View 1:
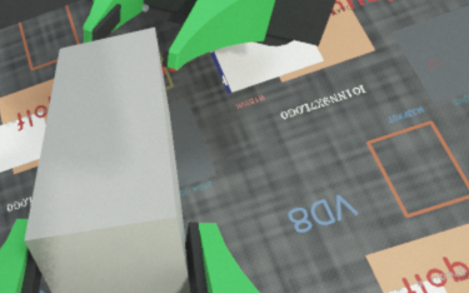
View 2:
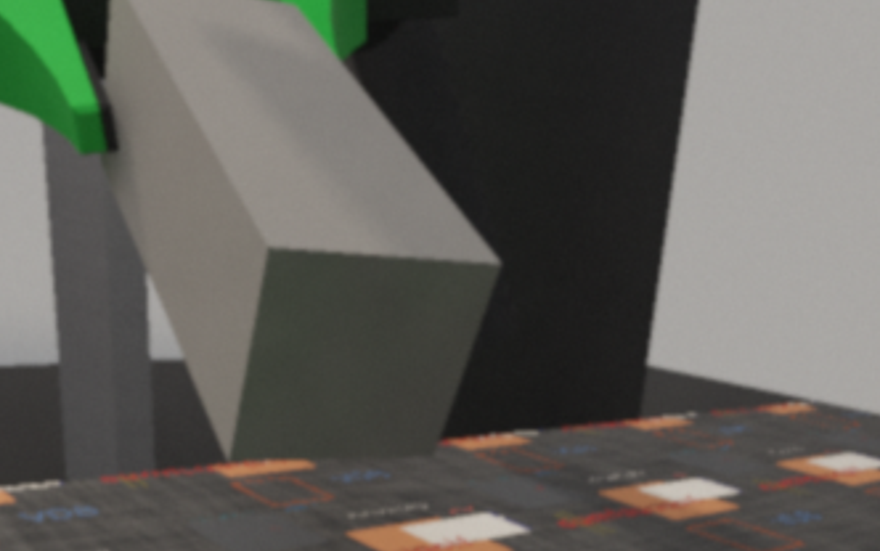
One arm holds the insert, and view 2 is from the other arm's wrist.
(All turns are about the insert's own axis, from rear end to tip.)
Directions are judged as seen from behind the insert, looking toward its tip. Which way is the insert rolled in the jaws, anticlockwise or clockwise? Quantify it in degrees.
Anticlockwise, 14°
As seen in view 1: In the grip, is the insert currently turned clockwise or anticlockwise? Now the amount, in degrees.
Anticlockwise, 14°
